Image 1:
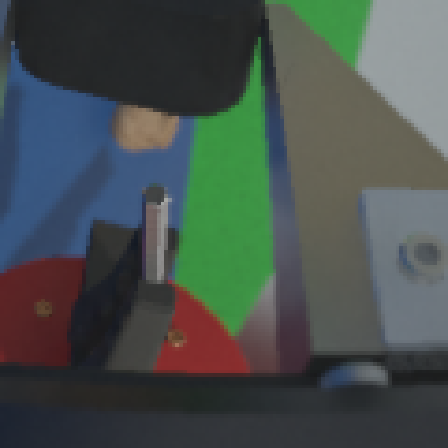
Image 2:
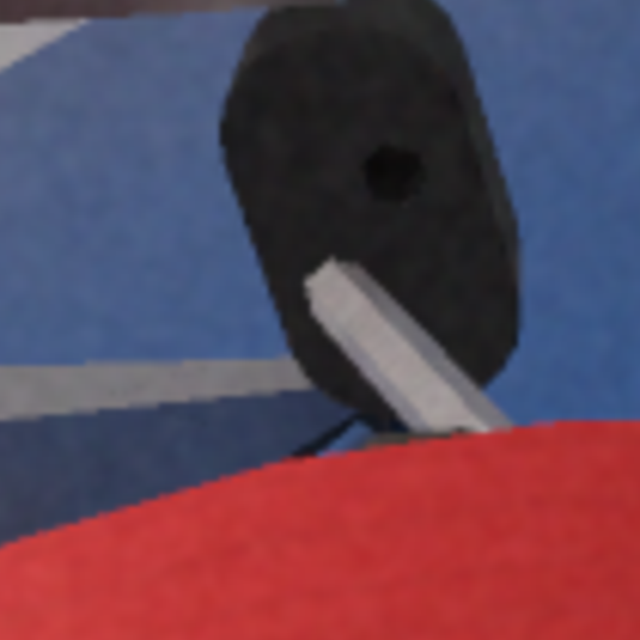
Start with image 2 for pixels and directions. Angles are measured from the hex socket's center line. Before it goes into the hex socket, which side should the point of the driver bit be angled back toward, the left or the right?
It should be angled back toward the right.

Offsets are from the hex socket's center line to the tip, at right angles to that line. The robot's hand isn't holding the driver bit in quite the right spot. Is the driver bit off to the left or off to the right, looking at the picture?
It's off to the left.

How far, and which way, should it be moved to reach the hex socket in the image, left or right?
2.8 mm right

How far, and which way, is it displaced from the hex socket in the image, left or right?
2.8 mm left

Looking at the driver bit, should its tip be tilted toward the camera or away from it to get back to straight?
toward
